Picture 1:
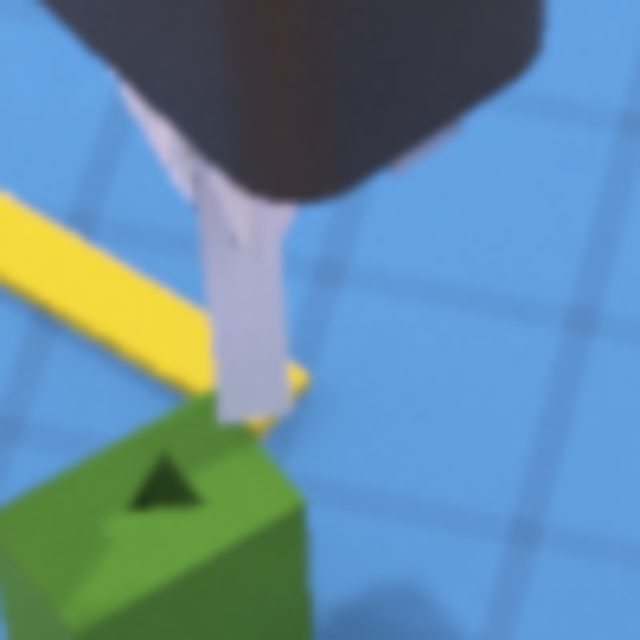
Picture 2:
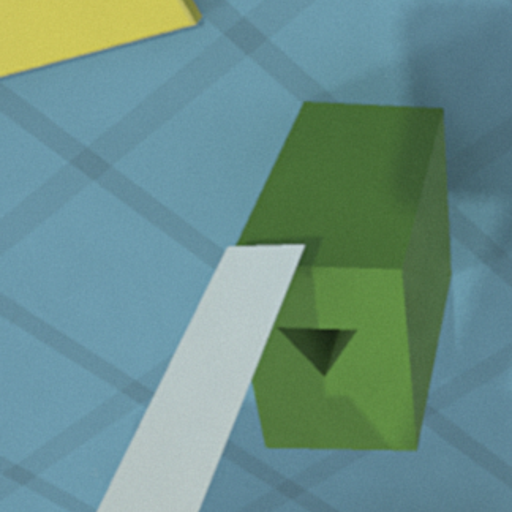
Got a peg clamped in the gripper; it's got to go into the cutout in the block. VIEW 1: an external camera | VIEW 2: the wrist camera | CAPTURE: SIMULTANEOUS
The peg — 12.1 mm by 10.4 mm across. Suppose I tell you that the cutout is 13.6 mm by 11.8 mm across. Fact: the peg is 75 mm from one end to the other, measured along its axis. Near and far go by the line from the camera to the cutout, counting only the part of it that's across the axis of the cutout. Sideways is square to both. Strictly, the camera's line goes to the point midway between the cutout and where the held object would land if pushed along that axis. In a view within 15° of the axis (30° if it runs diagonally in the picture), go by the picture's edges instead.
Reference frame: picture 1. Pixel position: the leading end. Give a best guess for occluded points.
(252, 401)

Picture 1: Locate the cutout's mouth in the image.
(165, 489)

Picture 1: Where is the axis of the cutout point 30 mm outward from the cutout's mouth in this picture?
(153, 381)

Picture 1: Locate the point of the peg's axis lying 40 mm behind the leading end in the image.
(239, 252)

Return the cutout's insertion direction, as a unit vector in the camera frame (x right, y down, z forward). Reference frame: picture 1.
[-0.02, 0.52, 0.85]

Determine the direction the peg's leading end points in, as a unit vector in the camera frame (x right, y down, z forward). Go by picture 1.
[-0.01, 0.53, 0.85]

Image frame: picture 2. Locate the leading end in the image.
(271, 262)

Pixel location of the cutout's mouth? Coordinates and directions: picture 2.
(319, 345)

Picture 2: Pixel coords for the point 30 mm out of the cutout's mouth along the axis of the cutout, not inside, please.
(273, 486)

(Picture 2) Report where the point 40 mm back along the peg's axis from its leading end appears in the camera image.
(184, 463)

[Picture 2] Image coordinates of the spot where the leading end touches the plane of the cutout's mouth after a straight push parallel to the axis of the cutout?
(275, 252)

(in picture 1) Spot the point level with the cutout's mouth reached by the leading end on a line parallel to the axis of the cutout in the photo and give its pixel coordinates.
(253, 410)

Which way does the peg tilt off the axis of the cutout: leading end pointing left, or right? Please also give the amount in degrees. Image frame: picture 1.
right, 0.6 degrees

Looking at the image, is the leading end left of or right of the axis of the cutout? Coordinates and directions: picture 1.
right

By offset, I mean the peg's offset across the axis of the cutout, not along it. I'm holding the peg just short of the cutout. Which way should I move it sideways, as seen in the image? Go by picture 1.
Left.

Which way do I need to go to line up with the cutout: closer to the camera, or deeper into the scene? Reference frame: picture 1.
Closer to the camera.

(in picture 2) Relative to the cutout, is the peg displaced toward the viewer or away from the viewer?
Toward the viewer
